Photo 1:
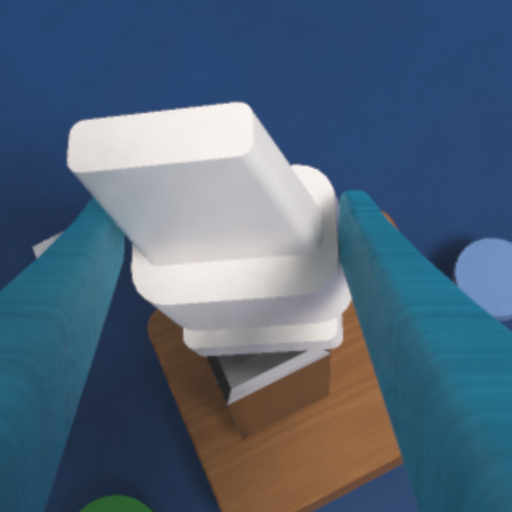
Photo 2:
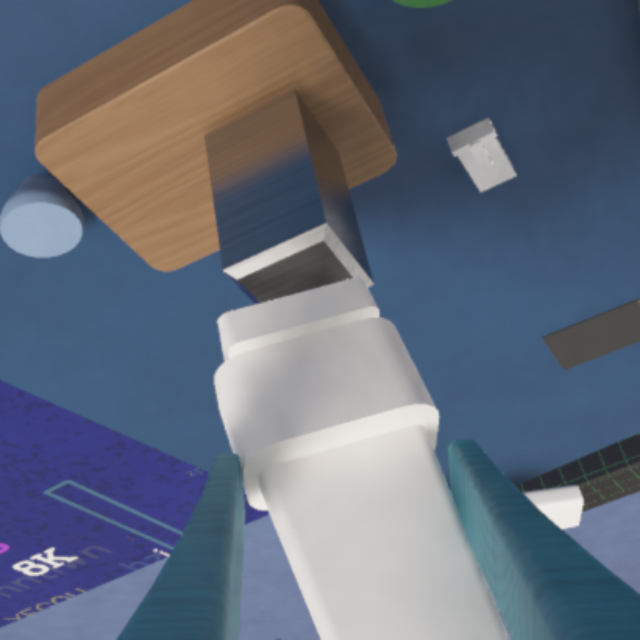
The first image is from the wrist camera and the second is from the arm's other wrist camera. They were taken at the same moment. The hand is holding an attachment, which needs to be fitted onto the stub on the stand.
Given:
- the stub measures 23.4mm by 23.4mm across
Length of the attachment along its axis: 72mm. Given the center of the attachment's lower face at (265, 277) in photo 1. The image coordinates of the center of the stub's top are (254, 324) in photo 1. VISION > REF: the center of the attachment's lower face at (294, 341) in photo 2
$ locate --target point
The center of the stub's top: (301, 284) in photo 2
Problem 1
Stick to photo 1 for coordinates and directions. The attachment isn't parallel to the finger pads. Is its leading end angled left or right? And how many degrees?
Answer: 14° right
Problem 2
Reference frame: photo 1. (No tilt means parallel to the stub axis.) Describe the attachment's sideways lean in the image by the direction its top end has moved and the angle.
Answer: Left, 9°
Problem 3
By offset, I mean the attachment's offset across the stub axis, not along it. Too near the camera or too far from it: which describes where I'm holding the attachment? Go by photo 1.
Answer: Too far from it.
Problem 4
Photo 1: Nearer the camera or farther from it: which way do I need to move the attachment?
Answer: Nearer the camera.
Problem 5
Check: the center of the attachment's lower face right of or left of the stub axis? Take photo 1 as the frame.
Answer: Right
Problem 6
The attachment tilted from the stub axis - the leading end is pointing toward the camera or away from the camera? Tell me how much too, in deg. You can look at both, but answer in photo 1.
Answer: 1° away
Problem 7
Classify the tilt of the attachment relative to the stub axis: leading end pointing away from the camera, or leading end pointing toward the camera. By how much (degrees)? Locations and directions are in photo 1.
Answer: 1° away
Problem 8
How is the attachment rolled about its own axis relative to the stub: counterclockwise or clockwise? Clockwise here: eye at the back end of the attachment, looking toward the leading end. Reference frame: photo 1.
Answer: Clockwise
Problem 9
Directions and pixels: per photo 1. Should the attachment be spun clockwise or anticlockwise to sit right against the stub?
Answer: anticlockwise
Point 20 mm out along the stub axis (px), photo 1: (247, 294)
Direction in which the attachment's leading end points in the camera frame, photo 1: [0.24, 0.47, 0.85]
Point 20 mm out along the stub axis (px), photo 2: (317, 365)
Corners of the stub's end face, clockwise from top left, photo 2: (237, 279), (323, 240), (363, 290), (281, 325)
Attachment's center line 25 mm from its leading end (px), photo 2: (335, 442)
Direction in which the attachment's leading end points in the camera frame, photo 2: [-0.24, -0.70, 0.68]
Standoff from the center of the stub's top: 8.7 mm
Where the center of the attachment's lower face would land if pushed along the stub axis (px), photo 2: (288, 307)
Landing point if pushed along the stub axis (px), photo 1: (268, 290)
